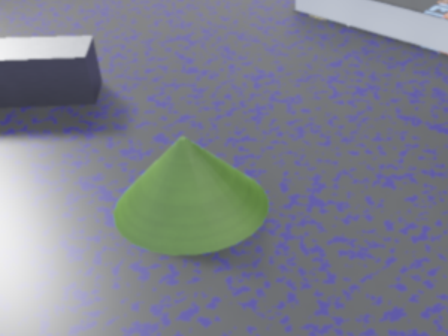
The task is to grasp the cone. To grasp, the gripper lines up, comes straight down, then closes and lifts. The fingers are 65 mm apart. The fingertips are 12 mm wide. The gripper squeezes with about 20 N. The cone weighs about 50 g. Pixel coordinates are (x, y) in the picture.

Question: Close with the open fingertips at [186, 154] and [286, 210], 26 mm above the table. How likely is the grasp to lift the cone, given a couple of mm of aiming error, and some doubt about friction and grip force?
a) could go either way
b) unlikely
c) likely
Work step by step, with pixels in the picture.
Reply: Way in: a finger hits the cone at [176, 142].
Answer: b
